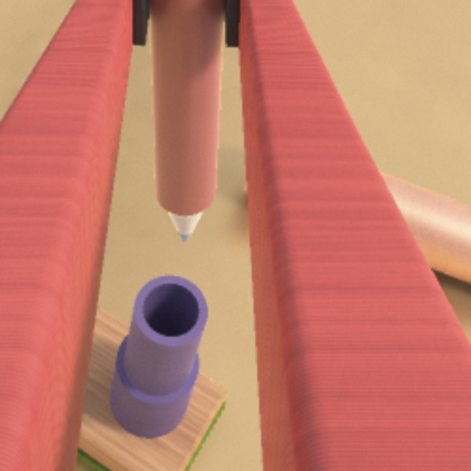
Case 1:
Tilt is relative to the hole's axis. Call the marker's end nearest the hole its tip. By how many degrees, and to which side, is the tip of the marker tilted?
7° to the right

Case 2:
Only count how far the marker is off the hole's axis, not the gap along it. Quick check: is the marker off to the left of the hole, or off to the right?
It's off to the left.

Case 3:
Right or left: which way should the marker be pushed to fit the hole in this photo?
It should be pushed to the right.

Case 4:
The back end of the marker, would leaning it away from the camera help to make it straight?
Yes
